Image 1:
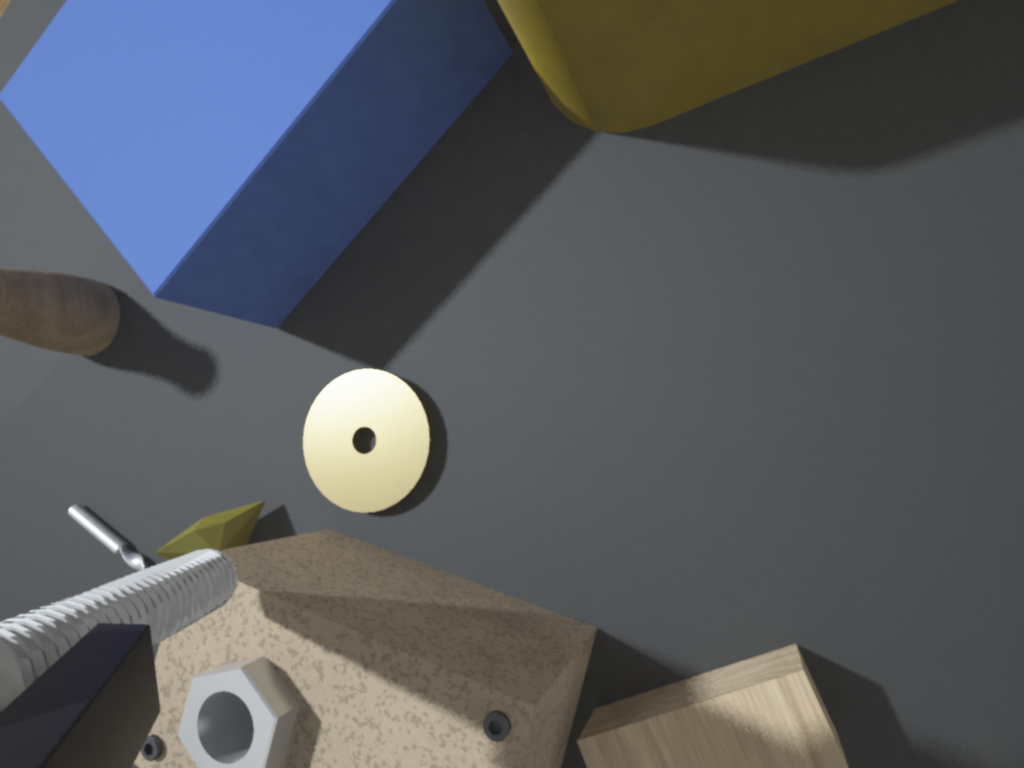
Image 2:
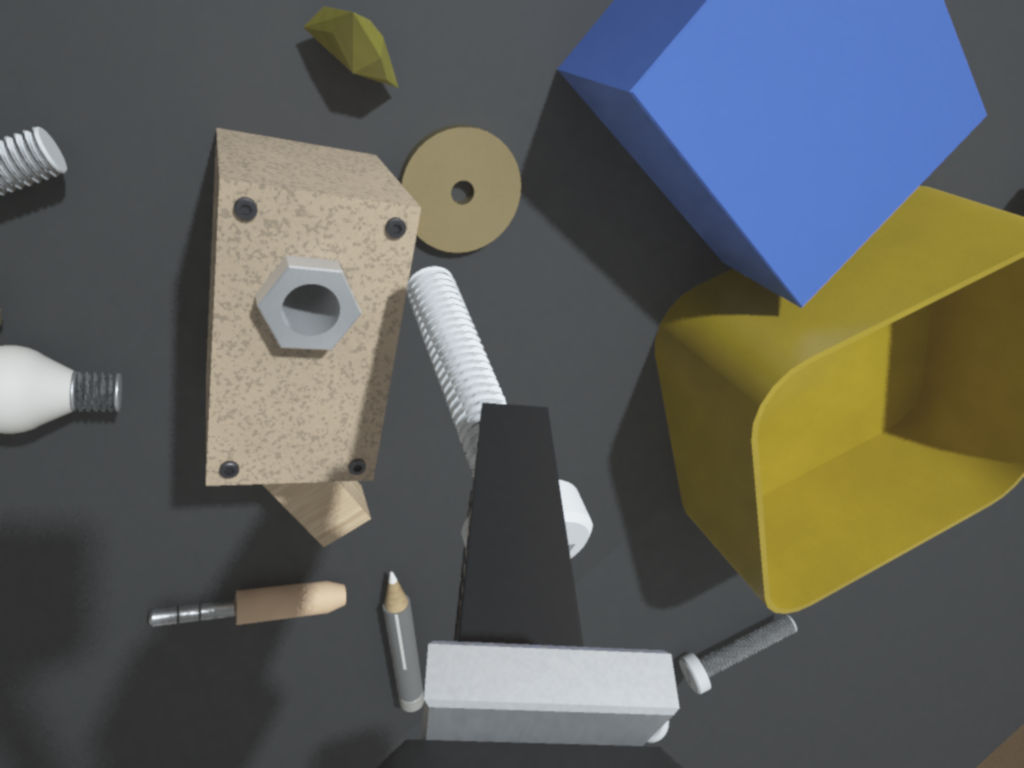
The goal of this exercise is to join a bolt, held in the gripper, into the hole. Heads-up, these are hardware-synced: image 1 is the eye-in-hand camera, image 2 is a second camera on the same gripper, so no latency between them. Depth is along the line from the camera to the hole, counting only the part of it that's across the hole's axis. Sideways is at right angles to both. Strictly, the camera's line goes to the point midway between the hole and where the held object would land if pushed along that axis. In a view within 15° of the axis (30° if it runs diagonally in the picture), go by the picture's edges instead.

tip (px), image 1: (208, 579)
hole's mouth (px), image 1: (225, 727)
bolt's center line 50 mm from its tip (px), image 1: (24, 665)
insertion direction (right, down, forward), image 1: [0.31, 0.09, 0.95]
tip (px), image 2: (429, 284)
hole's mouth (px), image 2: (311, 310)
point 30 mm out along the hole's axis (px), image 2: (329, 371)
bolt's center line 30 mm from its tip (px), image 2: (465, 375)
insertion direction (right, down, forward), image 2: [-0.35, -0.49, 0.79]
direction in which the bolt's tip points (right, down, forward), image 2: [-0.33, -0.74, 0.59]
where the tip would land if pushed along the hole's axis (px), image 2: (426, 280)
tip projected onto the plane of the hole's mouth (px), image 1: (219, 576)
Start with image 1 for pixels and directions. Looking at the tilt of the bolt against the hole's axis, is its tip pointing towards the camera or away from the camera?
away
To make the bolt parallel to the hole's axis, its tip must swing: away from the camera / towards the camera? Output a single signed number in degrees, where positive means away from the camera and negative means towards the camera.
-17
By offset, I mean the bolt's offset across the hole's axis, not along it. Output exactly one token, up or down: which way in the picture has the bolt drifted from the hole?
up
